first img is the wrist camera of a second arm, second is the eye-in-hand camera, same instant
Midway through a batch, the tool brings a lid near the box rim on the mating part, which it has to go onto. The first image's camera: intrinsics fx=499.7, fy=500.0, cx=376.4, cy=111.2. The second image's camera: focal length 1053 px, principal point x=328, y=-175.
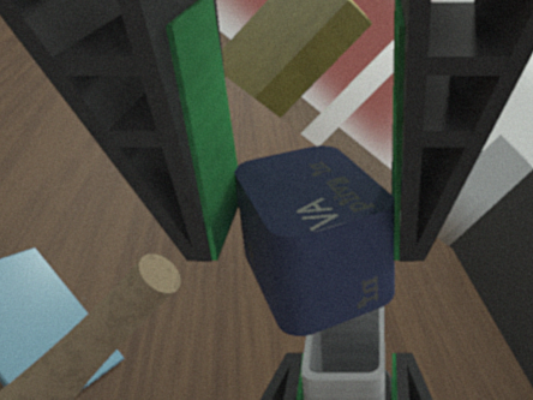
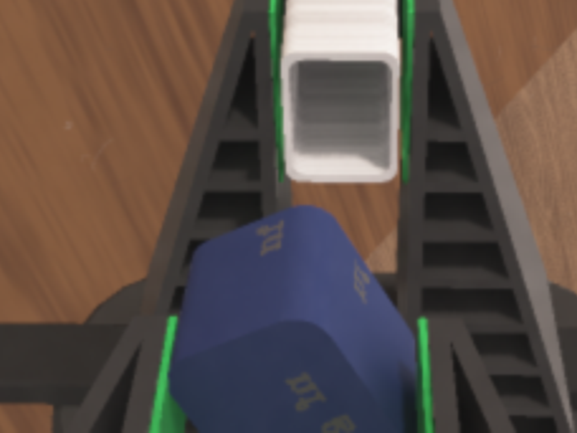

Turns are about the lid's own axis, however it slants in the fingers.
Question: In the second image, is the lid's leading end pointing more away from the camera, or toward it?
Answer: Away
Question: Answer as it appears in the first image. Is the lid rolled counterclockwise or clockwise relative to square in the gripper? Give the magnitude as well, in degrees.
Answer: 28° counterclockwise
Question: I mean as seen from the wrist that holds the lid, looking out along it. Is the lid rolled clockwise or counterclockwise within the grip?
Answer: Counterclockwise
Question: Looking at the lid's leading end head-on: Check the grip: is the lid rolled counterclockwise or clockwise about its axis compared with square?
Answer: Clockwise
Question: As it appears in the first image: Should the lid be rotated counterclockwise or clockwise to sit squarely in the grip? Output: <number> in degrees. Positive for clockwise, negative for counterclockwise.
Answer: 28
